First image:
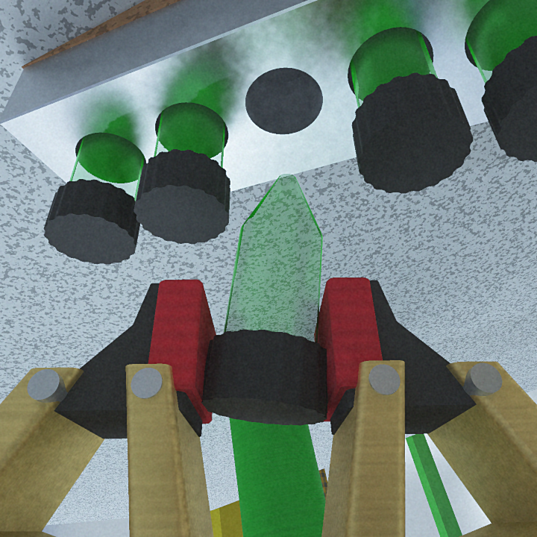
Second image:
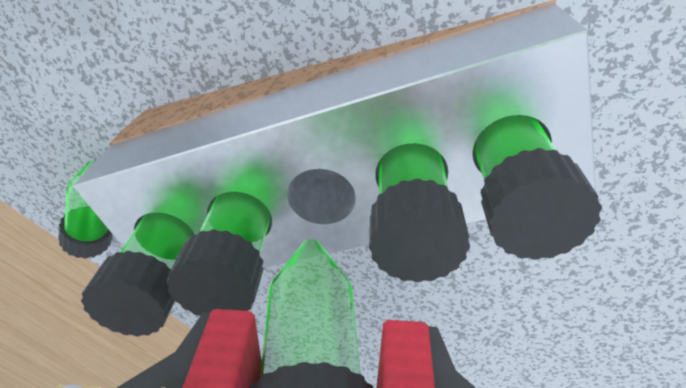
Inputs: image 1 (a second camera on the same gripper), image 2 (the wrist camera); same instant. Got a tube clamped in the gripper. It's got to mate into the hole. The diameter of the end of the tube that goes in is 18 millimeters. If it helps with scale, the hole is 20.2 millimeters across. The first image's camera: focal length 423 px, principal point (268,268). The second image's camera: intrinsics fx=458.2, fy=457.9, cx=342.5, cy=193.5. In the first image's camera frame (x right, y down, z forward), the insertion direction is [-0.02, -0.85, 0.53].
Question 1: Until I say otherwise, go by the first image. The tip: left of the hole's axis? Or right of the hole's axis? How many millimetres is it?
0 mm
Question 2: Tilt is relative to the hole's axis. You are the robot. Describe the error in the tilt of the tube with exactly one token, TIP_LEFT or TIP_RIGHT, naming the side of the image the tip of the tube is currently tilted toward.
TIP_RIGHT
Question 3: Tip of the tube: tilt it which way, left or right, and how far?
7.1° to the left
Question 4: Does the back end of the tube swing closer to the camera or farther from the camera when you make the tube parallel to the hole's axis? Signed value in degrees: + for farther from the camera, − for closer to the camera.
-2.4
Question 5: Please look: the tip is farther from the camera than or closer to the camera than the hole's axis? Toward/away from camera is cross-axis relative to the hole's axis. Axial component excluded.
Farther
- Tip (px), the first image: (287,180)
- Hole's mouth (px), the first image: (284,103)
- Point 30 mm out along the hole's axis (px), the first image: (288,190)
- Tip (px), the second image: (311,245)
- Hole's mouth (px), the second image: (321,197)
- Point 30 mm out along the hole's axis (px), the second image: (308,271)
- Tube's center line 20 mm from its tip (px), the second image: (310,307)
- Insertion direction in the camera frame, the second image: [0.06, -0.59, 0.81]
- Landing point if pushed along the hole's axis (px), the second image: (321,189)
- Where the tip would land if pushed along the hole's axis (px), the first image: (283,113)
